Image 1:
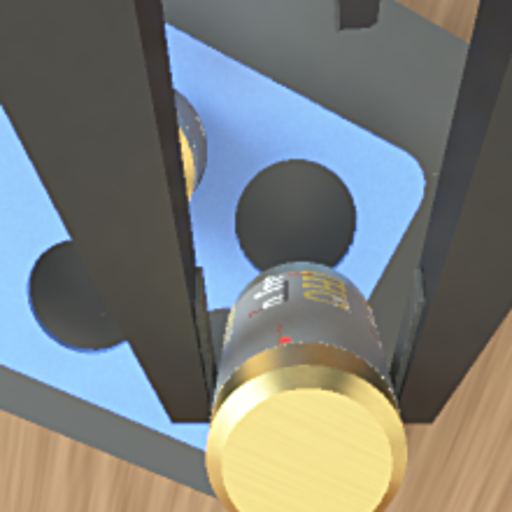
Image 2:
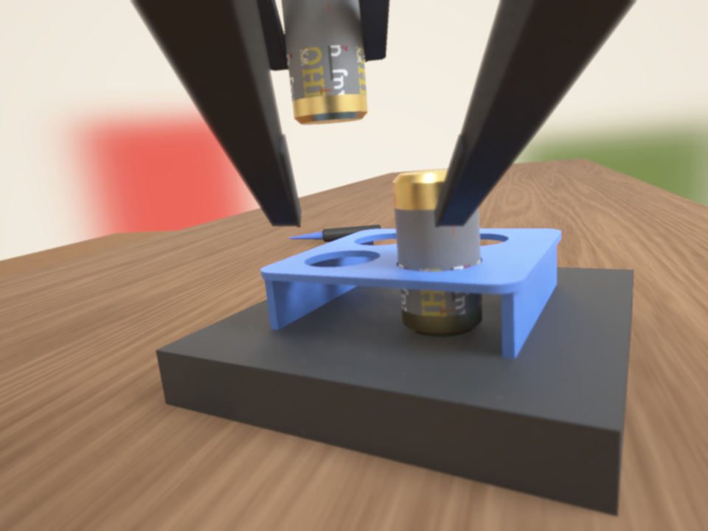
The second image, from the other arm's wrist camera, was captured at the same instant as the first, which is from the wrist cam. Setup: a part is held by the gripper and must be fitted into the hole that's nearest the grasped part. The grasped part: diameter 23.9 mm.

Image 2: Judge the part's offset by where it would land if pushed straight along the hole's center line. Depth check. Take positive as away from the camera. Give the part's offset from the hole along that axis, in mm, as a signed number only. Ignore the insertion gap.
+7.1
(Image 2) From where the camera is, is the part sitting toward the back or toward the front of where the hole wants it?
back
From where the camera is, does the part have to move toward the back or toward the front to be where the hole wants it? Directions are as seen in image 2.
front
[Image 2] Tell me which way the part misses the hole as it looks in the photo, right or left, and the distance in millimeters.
Right, 0.7 millimeters
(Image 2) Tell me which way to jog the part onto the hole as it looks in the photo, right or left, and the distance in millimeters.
Left, 0.7 millimeters
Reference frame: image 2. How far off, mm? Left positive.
-0.7 mm
